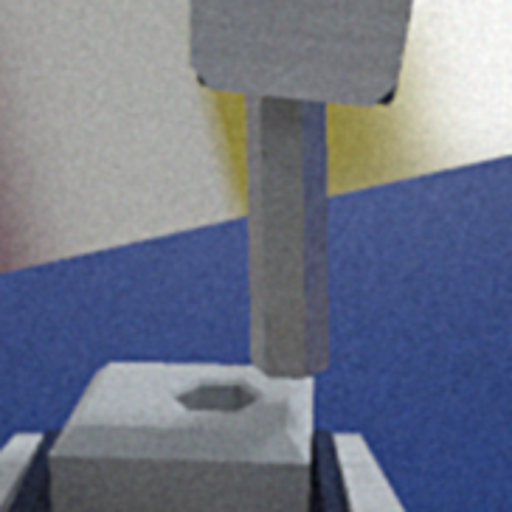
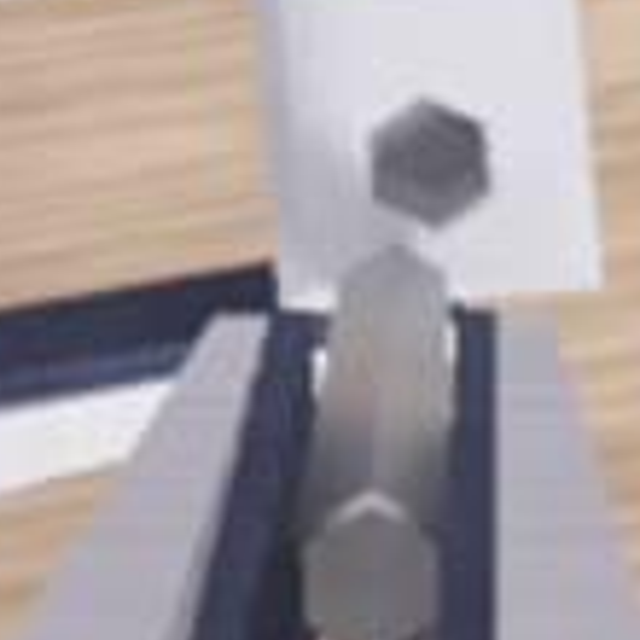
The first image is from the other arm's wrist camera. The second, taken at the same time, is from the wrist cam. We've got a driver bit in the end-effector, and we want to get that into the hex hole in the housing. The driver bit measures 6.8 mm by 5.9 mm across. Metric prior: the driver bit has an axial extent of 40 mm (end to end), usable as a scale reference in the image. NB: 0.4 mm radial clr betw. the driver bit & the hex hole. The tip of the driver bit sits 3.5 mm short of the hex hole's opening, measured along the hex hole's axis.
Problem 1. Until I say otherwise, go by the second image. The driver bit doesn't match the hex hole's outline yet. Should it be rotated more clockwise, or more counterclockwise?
It should be rotated more counterclockwise.
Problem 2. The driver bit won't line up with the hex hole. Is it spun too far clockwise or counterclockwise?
It's spun 5° too far clockwise.
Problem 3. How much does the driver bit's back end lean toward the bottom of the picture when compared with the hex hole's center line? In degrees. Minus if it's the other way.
-1
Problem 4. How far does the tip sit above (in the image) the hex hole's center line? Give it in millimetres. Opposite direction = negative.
-6.9
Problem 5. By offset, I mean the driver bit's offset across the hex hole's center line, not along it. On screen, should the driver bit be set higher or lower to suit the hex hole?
higher
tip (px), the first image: [289, 369]
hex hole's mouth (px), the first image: [216, 394]
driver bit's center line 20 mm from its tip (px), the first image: [286, 140]
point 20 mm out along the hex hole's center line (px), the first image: [214, 176]
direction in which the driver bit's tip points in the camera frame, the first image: [0.02, 0.99, 0.17]
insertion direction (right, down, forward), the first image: [0.00, 0.98, 0.20]
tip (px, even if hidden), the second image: [394, 300]
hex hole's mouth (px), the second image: [427, 163]
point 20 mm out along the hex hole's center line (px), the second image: [411, 258]
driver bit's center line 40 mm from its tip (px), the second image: [372, 580]
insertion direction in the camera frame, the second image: [0.02, -0.08, 1.00]
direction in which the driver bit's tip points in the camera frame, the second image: [-0.01, -0.05, 1.00]
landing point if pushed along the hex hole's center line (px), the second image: [397, 282]
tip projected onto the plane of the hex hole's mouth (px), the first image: [289, 406]
